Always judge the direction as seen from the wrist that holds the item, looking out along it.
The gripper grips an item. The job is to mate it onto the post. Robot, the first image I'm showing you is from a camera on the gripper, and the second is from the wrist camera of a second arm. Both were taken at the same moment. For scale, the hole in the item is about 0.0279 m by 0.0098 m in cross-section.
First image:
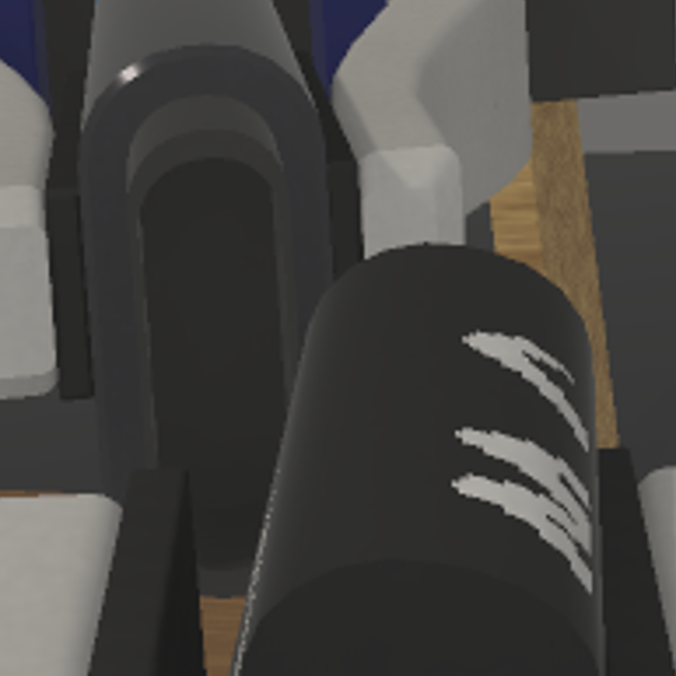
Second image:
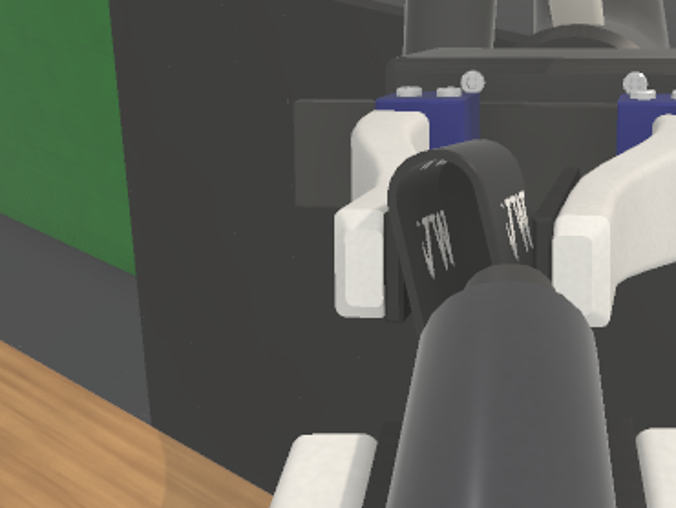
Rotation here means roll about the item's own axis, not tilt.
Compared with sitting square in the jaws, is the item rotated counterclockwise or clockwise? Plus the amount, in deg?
Clockwise, 14°
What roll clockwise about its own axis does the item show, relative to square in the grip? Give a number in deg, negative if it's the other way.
14
